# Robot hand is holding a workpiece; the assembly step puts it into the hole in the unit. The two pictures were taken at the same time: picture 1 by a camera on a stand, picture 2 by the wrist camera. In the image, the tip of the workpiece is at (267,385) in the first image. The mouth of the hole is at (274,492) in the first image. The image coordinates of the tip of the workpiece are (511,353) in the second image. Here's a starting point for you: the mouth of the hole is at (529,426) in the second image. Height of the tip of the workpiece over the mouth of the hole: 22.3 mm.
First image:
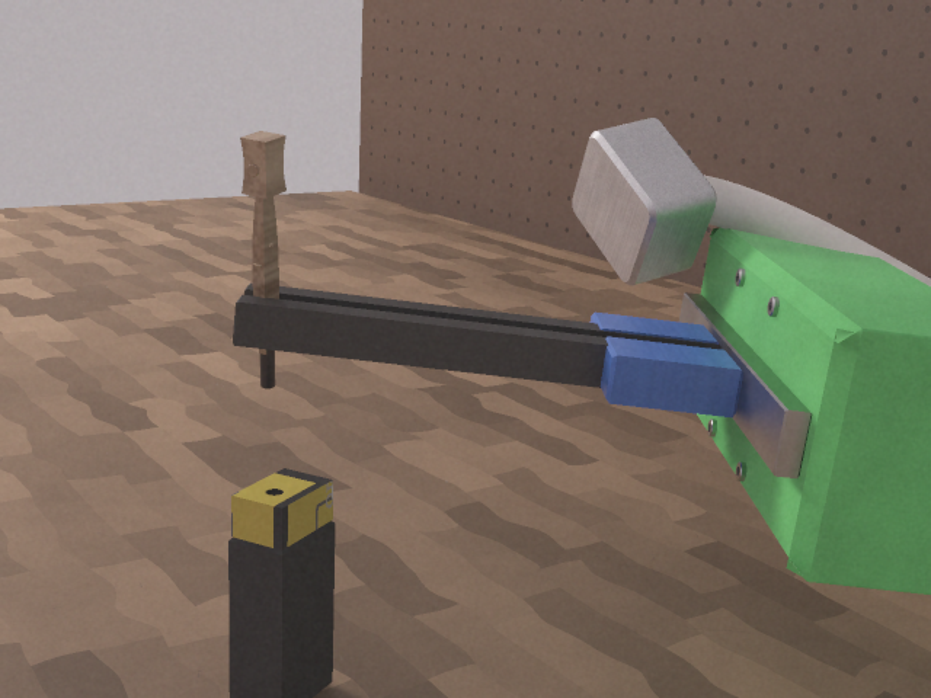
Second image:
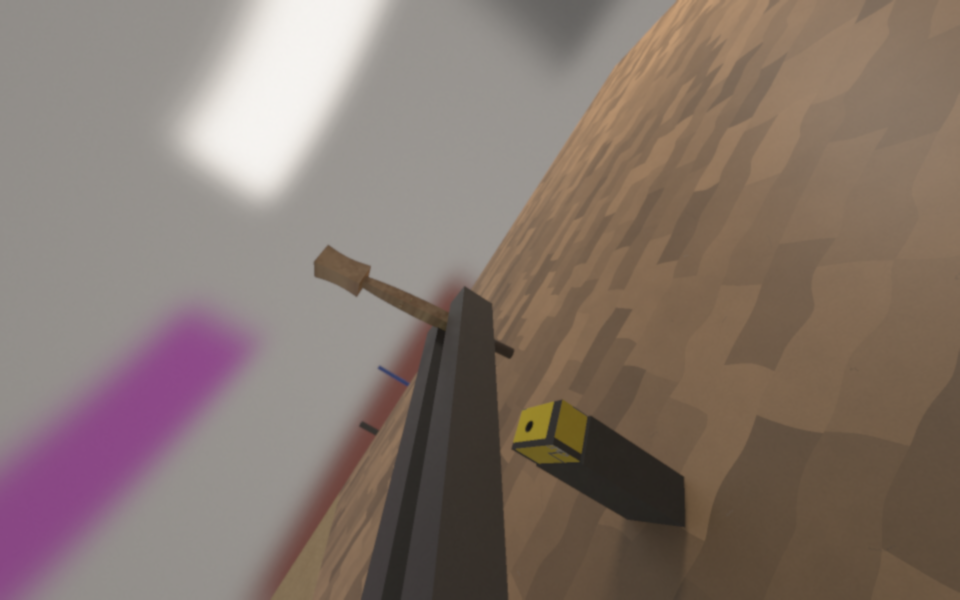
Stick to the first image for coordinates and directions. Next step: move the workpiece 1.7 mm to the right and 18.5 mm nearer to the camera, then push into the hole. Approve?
No. Swing the workpiece's back end 8 degrees further from the camera, pivoting on its tip. Then make that move, and push it straight in.
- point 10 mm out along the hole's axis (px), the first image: (274,454)
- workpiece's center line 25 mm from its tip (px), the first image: (266,296)
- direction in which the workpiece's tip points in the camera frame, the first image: [-0.05, 0.92, 0.40]
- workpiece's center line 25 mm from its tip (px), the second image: (443,320)
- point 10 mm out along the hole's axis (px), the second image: (506,412)
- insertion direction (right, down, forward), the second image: [0.81, 0.56, 0.20]
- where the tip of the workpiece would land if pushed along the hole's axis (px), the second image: (562,387)
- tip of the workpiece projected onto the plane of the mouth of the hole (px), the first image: (267,466)
